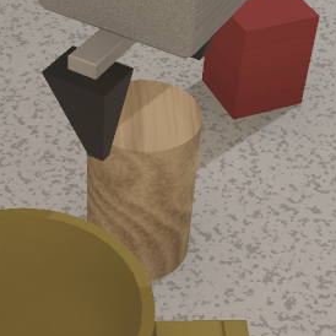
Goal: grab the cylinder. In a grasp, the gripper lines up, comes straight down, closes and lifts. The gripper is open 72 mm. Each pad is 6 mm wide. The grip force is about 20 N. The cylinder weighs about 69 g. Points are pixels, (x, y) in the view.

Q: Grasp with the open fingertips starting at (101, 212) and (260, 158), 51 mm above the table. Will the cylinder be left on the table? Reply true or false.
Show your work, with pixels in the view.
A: Way in: clear.
The fingers overlap it by 22 mm from their tips.
They meet a corner or a slope.
That's too steep for friction to hold.
Answer: true
